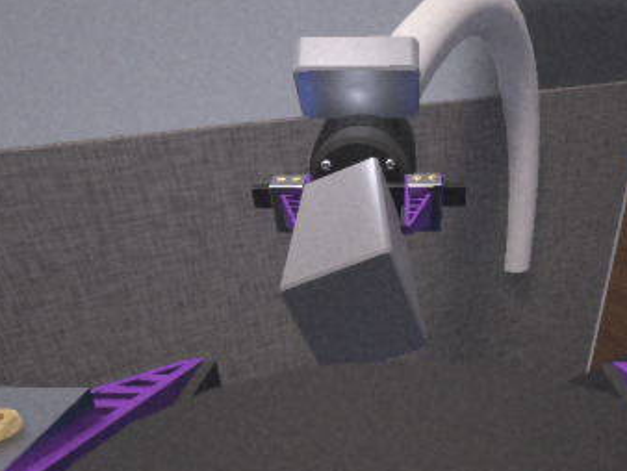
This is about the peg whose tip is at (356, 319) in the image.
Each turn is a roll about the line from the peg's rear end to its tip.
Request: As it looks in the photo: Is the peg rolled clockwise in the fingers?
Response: no
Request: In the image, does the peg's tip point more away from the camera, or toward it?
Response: toward
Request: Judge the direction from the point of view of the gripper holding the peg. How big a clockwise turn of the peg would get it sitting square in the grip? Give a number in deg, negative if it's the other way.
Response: -18.9
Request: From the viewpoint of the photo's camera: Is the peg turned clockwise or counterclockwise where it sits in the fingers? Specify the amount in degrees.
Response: counterclockwise, 18.9°
